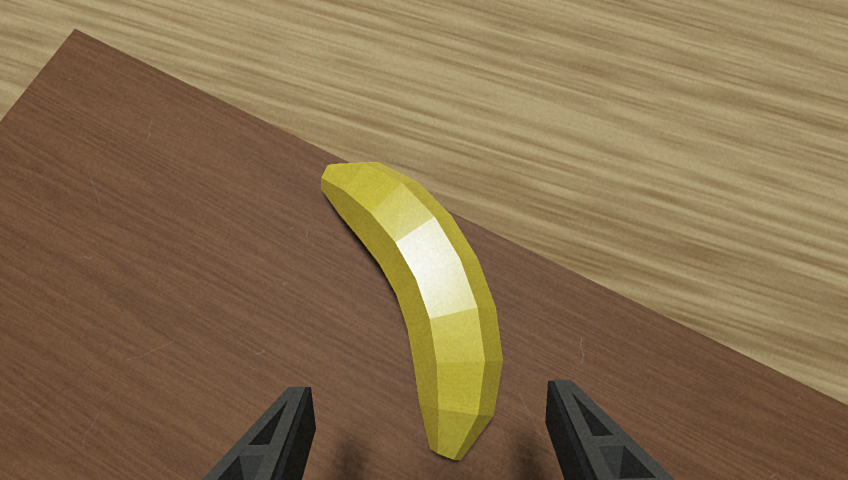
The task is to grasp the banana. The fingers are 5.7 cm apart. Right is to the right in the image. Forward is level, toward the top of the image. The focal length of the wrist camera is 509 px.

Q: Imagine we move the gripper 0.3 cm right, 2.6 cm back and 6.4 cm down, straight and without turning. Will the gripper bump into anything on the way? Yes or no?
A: No

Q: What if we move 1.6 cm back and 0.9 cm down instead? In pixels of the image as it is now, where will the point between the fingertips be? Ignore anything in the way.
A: (430, 467)

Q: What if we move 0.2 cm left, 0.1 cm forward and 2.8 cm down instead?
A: (423, 397)

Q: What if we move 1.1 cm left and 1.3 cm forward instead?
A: (385, 348)

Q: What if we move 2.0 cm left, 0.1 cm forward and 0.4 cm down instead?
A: (351, 401)

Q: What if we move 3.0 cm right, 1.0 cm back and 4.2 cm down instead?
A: (523, 430)

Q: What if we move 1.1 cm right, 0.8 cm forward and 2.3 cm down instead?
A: (466, 373)

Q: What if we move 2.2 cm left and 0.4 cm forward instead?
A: (339, 385)

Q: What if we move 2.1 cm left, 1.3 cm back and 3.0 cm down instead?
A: (359, 444)
